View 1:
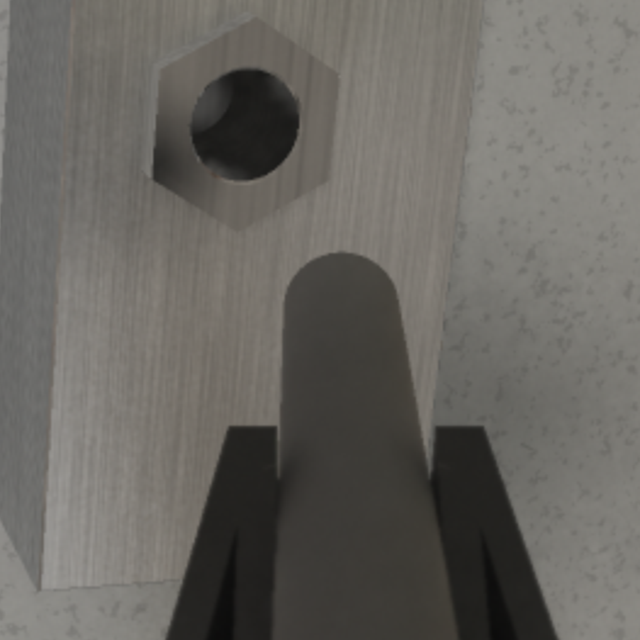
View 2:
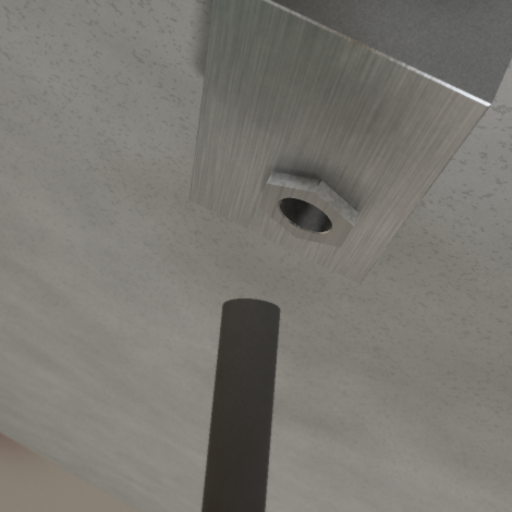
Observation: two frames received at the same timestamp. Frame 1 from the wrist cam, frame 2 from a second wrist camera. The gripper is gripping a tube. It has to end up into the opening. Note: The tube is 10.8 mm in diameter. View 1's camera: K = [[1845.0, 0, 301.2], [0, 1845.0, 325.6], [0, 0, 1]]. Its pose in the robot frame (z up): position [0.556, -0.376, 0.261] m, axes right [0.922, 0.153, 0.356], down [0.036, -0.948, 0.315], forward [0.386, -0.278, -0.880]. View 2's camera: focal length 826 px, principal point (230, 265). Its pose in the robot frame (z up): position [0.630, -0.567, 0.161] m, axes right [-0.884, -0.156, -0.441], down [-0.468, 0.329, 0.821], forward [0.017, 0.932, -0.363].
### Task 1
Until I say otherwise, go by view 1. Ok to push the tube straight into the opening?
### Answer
Not yet. Tilt the tube's rear end 21° to the right and 2° toward the bottom of the picture, pivoting on its tip. Move the tube 11 mm toward the top of the picture. Then push it straight in.
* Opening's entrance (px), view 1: (246, 126)
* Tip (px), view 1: (341, 308)
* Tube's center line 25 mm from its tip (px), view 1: (347, 398)
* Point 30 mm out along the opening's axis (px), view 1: (356, 199)
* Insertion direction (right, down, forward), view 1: [-0.36, -0.32, 0.88]
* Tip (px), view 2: (251, 308)
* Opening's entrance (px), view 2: (304, 216)
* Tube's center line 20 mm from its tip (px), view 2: (241, 414)
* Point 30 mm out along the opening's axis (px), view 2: (242, 337)
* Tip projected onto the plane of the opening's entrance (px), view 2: (311, 191)
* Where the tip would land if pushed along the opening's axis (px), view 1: (244, 228)
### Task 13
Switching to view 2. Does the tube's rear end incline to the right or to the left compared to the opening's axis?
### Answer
Right
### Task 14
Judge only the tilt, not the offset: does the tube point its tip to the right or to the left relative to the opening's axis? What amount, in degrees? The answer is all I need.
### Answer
21° left
